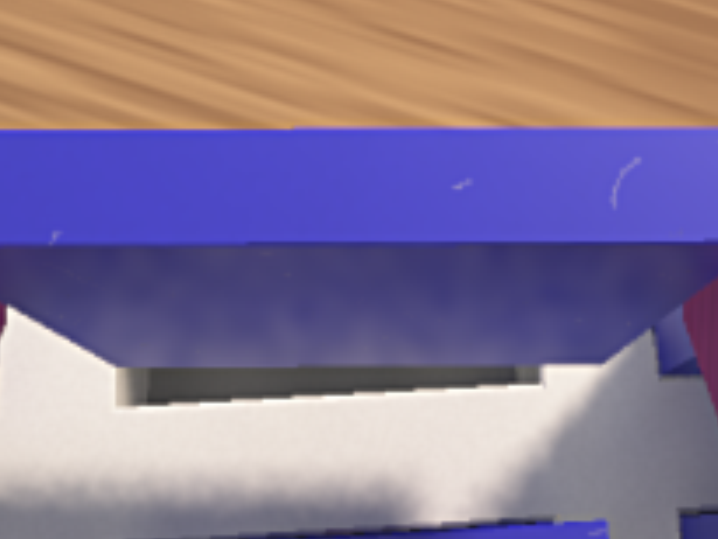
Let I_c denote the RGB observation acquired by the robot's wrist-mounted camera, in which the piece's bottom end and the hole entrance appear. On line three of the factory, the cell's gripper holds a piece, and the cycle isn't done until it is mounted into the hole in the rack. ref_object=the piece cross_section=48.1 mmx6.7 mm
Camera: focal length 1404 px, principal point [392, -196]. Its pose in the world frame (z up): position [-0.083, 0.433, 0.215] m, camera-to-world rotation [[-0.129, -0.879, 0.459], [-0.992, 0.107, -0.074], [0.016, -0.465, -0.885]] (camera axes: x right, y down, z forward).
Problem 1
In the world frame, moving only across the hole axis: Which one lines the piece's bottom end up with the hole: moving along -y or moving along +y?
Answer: +y
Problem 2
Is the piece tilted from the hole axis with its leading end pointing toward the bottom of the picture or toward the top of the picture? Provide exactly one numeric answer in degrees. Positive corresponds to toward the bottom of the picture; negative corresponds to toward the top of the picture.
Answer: -1
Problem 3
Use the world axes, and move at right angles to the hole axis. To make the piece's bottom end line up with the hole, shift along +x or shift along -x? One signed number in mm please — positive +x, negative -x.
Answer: +0.3
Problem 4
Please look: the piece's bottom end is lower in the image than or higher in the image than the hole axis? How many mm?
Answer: higher, 0.1 mm
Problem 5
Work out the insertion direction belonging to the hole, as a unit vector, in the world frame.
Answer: [0.00, 0.00, -1.00]
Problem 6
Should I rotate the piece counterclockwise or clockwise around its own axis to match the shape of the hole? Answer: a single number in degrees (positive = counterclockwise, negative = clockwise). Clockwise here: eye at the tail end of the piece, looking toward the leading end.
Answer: +3
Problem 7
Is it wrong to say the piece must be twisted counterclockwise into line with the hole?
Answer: No
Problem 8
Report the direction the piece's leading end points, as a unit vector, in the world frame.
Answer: [0.01, -0.02, -1.00]
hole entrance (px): [327, 360]
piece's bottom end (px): [359, 330]
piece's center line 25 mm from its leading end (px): [352, 294]
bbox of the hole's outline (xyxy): [114, 315, 541, 407]
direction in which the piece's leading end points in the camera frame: [0.00, 0.46, 0.89]
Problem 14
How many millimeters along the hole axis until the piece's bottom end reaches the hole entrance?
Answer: Unclear when looking along the axis: about 10 to 29 mm. A look from the side would help.
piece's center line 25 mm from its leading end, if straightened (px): [357, 291]
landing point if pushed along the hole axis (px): [360, 359]
